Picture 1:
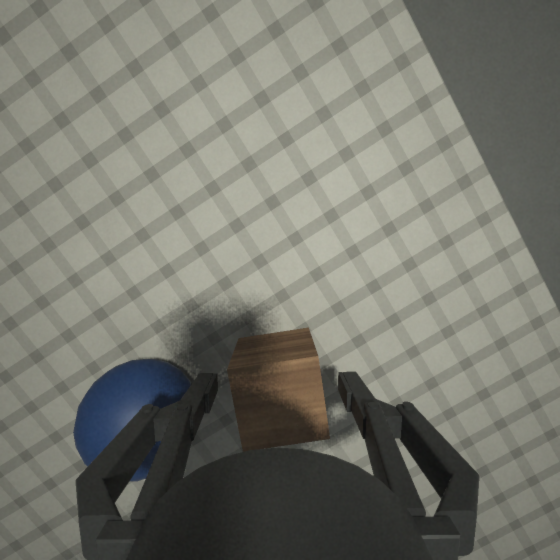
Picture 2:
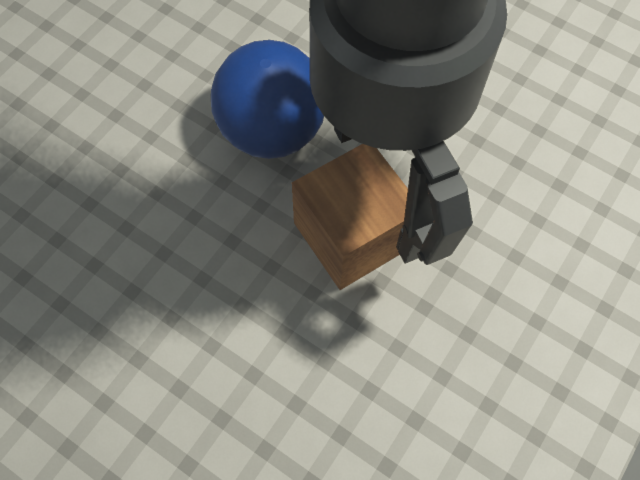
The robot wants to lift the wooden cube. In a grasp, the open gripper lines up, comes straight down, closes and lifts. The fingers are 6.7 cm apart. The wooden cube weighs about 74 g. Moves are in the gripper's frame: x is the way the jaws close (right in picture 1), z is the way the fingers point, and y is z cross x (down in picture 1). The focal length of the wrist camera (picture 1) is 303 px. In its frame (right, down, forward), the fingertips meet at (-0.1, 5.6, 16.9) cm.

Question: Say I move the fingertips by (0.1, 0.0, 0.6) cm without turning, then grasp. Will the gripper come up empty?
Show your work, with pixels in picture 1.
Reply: Open fingertips: (221, 376) and (337, 375)
Their height above the table: 3.9 cm
Way in: clear.
The fingers overlap it by 1.0 cm from their tips.
Width at the pads: 5.1 cm
Once gripped, the pads press on it about 5° from head-on.
Weight: about 74 g
Center of mass: (279, 382), 1.2 cm horizontally from the middle of where it's gripped
The pads can hold that.
Answer: No.
